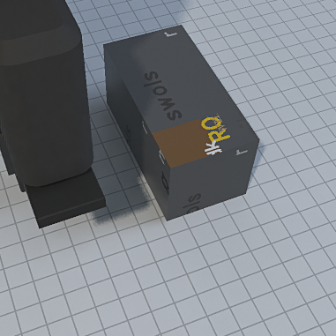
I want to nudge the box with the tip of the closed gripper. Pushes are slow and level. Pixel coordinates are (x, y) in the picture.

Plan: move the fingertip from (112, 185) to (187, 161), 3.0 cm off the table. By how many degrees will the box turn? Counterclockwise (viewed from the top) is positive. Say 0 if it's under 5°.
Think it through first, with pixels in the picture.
In the picture, it goes mostly right.
The center of mass is at (174, 119). Projected to the push's height, it's at (175, 106).
The push's line passes below the center of mass.
Pushing right, below the center of mass, turns it counterclockwise.
Answer: 23
